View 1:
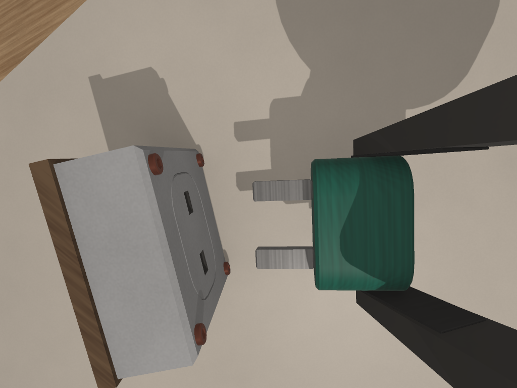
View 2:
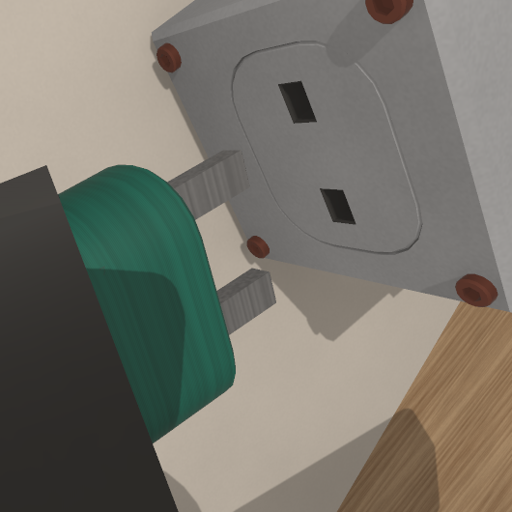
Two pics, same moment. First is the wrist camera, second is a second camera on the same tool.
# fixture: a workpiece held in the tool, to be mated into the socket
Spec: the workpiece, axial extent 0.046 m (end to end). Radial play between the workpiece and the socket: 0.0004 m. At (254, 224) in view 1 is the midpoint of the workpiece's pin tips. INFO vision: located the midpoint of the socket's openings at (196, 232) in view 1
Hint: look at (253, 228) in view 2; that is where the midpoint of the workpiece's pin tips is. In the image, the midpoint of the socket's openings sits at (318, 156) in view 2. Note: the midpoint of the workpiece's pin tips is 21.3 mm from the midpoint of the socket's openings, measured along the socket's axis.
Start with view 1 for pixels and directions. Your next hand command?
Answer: Swing the workpiece's back end 11° up in the image and 3° away from the camera, pivoting on its leading end. Turn it 3° counterclockwise, as seen from its back end. Shift the workpiece 1.5 mm up in the image and 5.4 mm away from the camera. Then slide it straight in.
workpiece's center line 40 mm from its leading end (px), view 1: (381, 222)
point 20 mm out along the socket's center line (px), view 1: (251, 220)
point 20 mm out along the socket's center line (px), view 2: (237, 222)
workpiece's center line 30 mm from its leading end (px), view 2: (113, 315)
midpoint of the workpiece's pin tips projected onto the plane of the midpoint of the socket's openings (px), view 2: (342, 155)
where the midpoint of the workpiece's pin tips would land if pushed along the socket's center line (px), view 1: (192, 237)
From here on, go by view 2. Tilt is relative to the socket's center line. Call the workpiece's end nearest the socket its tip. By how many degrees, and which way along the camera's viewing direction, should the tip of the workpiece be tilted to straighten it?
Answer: 9° toward the camera
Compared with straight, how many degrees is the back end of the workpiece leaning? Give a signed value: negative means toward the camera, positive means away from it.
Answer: -9°
